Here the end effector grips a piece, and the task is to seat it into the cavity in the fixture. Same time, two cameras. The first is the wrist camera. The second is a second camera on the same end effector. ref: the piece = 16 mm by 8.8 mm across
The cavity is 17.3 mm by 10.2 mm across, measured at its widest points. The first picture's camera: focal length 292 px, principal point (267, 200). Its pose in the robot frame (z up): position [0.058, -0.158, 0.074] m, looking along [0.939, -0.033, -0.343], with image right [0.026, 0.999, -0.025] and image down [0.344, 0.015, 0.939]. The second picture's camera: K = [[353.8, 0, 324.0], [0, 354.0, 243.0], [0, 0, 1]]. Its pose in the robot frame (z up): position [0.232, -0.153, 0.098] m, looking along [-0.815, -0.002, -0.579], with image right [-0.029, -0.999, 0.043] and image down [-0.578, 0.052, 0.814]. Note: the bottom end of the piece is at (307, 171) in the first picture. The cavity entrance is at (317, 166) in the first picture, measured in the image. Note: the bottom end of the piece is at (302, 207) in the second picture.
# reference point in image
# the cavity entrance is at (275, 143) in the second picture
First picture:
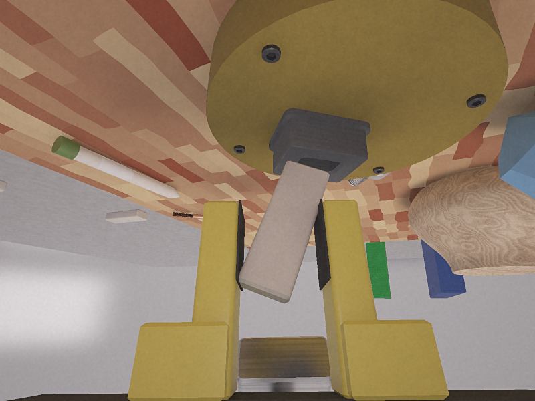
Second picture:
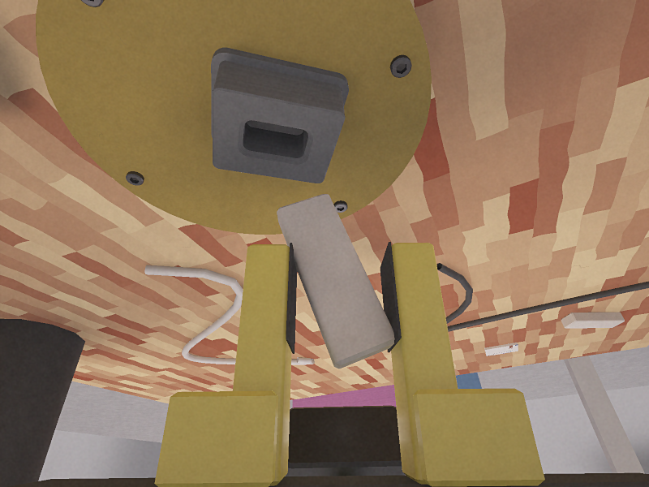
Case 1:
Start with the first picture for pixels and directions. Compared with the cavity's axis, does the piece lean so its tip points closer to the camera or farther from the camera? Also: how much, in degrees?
Farther, 12°
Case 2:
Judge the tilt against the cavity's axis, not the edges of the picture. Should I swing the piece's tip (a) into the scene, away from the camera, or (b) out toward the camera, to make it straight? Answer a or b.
b
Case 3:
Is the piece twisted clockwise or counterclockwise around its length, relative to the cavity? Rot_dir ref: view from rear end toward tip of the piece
Counterclockwise
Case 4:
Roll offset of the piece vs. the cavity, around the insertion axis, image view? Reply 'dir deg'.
ccw 15
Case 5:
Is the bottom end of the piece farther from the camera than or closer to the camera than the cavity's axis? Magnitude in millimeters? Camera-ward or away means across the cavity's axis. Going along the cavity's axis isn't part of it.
Closer, 16.3 mm
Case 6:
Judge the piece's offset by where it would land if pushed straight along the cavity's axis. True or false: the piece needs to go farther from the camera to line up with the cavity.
True
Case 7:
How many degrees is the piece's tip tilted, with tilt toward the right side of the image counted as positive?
17°
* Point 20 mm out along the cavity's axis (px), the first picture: (319, 212)
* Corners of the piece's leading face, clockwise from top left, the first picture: (289, 160), (328, 172), (324, 183), (287, 171)
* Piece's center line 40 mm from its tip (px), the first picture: (268, 275)
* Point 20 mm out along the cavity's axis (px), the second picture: (272, 197)
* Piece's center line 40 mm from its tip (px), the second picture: (357, 335)
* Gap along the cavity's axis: 9.9 mm
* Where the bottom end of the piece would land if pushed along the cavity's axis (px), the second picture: (302, 182)
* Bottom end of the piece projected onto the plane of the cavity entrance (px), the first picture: (306, 147)
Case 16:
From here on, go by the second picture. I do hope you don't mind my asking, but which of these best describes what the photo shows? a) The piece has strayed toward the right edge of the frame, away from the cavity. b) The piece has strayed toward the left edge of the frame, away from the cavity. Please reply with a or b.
a
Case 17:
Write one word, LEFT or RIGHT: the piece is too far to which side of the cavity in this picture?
RIGHT
